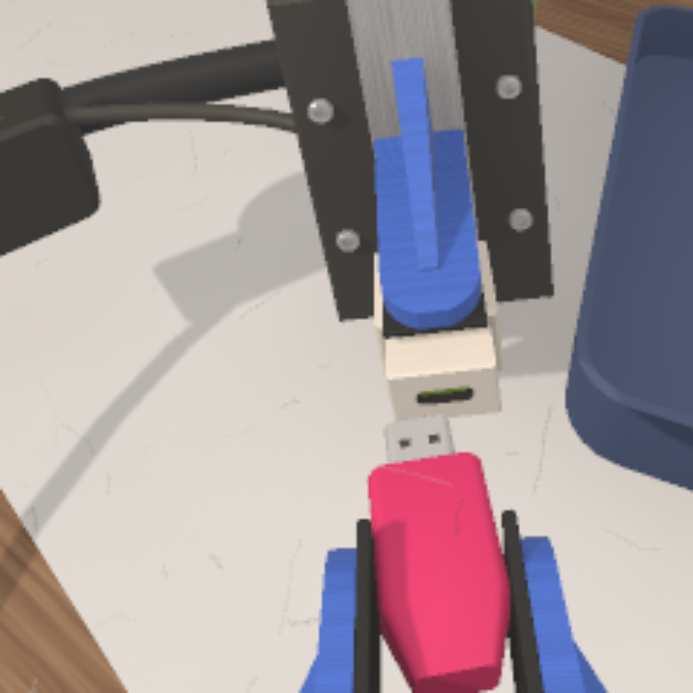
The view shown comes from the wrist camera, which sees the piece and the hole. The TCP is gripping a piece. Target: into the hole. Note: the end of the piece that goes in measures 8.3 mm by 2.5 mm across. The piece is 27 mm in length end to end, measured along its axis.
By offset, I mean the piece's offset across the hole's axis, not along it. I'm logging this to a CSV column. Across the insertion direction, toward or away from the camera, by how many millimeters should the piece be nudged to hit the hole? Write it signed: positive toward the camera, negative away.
-10.8

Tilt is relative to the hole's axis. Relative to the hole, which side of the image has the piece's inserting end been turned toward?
Left

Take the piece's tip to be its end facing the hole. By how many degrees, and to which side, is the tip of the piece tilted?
5.8° to the left

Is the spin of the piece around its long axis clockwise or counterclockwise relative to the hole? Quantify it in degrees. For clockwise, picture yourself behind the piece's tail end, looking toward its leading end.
4.3° clockwise
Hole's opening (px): (444, 396)
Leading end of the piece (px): (416, 423)
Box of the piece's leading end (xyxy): [384, 413, 448, 433]
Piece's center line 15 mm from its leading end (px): (435, 547)
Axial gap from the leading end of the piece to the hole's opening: 11.9 mm
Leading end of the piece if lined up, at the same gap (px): (451, 476)
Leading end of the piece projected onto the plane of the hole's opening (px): (412, 345)
